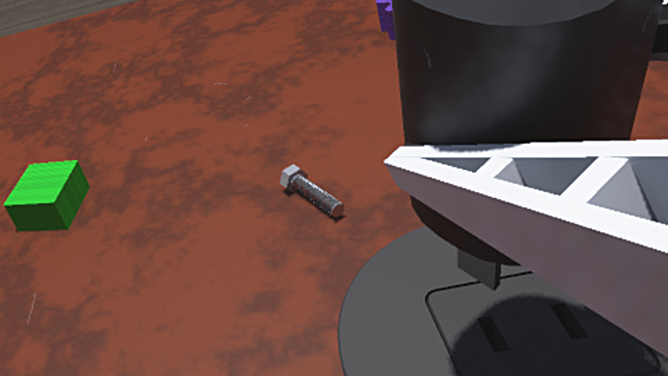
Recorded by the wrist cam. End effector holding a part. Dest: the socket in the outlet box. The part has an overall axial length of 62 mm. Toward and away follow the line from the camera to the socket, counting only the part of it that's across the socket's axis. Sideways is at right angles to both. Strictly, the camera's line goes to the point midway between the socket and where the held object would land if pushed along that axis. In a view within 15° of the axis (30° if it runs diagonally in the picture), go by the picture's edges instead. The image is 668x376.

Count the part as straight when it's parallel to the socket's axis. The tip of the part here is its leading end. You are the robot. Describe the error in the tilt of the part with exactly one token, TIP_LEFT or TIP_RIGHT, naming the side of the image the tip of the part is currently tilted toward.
TIP_LEFT
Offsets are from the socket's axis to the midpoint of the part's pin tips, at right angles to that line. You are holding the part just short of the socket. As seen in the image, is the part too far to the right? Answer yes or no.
No
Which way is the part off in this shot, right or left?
It's off to the left.
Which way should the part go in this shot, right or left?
It should go right.
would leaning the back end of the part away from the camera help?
yes
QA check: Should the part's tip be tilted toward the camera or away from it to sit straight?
The tip should be tilted 11° toward the camera.
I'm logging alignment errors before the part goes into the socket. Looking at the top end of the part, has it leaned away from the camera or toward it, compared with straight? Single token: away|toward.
toward
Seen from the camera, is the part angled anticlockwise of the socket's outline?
Yes
